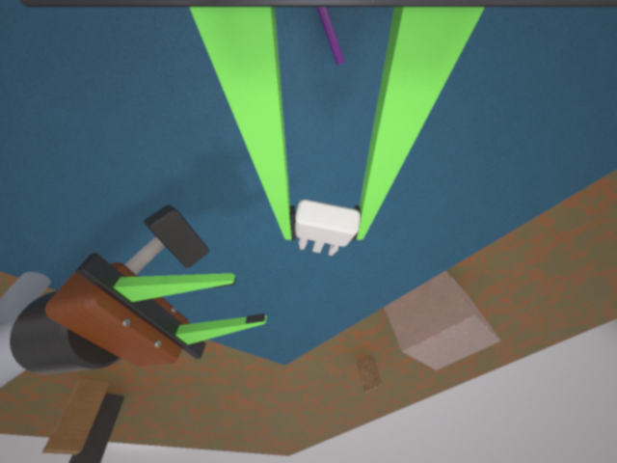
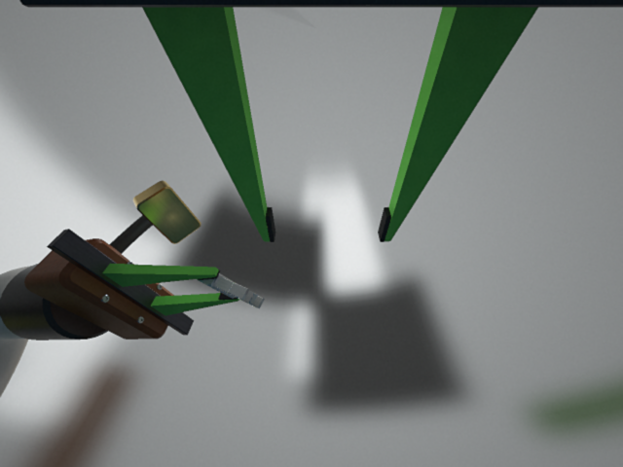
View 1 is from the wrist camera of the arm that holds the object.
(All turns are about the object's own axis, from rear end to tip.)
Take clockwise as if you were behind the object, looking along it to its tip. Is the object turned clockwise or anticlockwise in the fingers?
clockwise
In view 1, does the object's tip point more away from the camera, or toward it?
away
